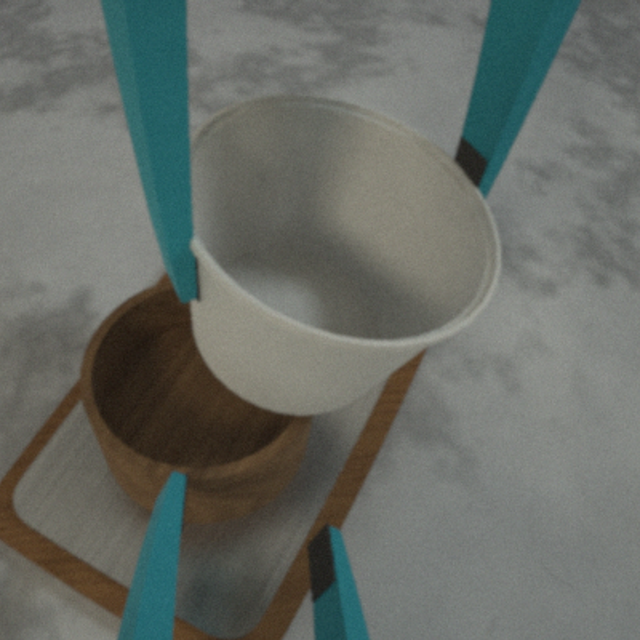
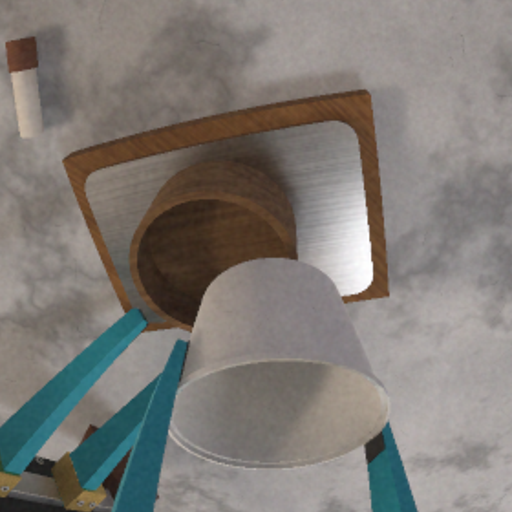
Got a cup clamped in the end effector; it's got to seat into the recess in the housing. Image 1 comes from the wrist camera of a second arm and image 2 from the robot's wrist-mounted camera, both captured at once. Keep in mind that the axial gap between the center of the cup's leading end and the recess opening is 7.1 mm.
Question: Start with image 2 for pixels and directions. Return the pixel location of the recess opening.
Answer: (212, 270)

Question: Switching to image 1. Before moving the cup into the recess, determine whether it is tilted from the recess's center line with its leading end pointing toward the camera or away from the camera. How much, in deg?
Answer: 4 deg away

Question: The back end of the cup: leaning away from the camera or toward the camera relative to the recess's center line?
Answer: Toward

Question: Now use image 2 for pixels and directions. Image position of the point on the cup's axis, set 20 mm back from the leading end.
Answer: (273, 354)

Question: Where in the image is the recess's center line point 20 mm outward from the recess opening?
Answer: (204, 303)

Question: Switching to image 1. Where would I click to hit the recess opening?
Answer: (198, 367)

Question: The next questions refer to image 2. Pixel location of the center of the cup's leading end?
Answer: (271, 310)

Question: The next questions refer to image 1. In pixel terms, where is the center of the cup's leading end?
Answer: (291, 324)

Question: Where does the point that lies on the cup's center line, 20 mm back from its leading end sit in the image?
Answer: (312, 278)

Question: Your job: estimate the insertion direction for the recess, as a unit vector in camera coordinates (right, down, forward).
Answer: [-0.02, 0.53, 0.85]

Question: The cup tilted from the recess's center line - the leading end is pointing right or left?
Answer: Left

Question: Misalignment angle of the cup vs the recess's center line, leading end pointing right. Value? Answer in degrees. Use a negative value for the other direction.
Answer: -10

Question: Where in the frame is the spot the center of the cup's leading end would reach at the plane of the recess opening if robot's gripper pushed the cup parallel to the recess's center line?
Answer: (289, 341)

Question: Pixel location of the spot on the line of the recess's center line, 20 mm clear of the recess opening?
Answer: (194, 320)

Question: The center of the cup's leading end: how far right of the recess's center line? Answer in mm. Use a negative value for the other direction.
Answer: 23

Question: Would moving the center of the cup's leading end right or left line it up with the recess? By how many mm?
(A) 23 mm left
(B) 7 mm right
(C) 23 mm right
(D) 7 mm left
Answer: A

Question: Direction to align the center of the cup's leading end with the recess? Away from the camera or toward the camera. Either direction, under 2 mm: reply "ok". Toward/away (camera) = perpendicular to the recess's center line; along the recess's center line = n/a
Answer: Toward

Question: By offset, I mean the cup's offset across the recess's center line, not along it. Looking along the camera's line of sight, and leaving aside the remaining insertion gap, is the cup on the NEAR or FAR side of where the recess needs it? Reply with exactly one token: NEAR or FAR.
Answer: FAR

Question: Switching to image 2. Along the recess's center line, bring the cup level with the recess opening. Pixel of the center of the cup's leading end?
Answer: (272, 299)

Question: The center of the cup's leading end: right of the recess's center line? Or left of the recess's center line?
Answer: Right

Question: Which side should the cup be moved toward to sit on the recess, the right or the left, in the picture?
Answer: left

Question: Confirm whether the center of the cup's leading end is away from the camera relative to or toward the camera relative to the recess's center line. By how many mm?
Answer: 9 mm away

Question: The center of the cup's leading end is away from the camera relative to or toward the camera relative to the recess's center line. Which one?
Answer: Away
